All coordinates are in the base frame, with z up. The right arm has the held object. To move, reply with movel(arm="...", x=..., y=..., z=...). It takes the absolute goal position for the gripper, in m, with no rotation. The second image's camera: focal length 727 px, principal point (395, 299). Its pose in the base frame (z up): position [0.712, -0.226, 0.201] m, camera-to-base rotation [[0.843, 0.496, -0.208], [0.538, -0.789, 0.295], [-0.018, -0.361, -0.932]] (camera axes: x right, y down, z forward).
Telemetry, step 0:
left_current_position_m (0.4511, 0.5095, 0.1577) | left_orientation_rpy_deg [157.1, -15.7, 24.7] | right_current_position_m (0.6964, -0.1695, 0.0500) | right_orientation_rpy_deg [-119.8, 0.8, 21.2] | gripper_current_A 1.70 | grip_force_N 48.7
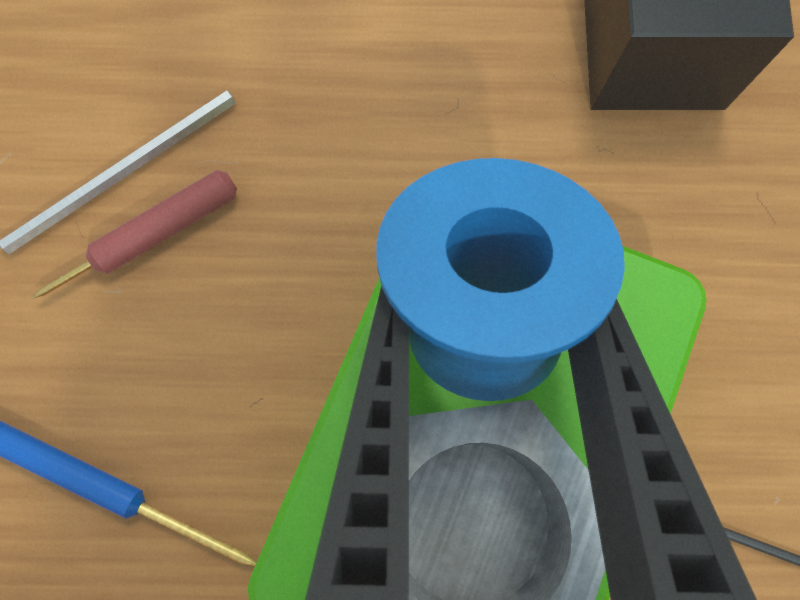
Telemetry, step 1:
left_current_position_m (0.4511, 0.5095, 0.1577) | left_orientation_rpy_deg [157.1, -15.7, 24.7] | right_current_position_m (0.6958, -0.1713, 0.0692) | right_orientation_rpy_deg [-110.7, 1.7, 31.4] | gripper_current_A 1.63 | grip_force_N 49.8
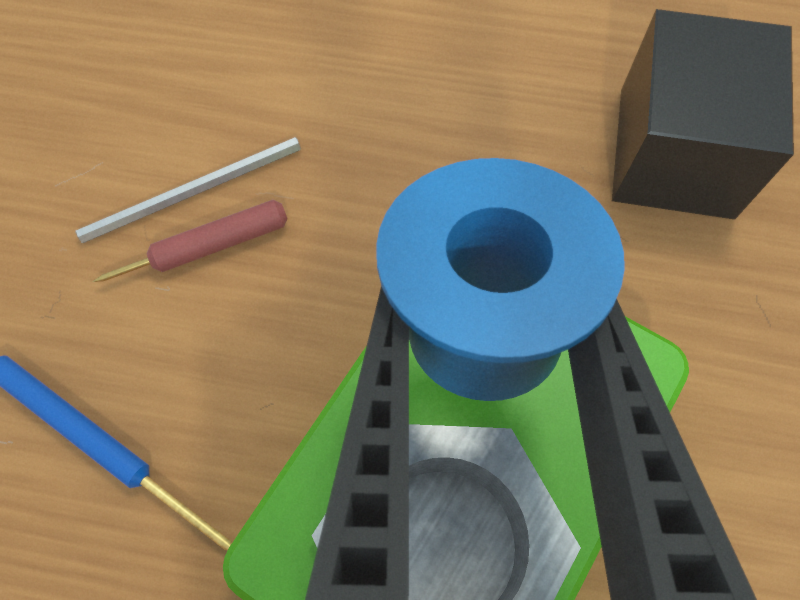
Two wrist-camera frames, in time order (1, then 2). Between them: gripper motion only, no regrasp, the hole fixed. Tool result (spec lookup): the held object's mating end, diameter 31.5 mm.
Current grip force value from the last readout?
49.8 N
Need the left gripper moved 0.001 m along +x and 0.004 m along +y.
movel(arm="left", x=0.4521, y=0.5135, z=0.1577)
